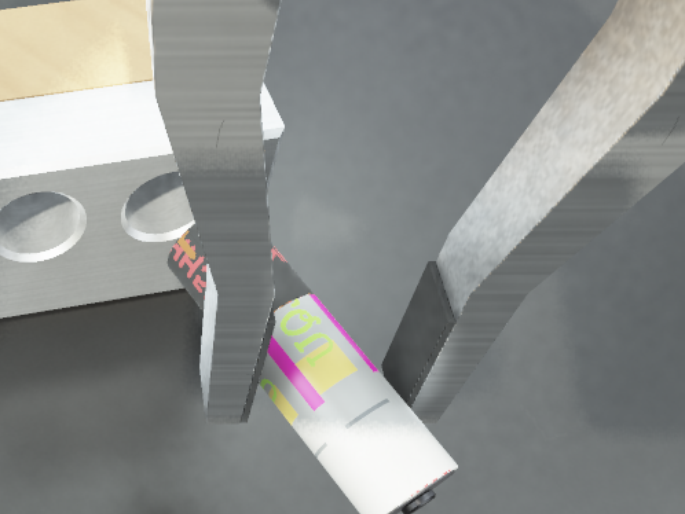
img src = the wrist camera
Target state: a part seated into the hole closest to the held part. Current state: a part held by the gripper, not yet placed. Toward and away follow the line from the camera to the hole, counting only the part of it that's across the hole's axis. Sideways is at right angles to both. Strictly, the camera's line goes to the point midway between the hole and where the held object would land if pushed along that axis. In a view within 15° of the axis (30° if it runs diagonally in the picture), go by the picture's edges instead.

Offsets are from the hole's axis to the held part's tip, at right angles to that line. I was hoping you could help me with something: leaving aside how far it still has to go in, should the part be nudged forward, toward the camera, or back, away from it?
back
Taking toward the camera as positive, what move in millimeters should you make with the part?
-7 mm
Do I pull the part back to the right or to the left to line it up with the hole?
left
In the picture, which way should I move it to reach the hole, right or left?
left
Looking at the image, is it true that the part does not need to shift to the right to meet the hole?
Yes
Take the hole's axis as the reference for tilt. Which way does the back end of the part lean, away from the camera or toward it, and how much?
Away from the camera, 14.2 degrees.
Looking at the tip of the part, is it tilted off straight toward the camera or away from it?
Toward
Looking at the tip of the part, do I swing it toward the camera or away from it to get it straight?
Away
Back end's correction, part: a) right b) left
b
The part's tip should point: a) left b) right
b
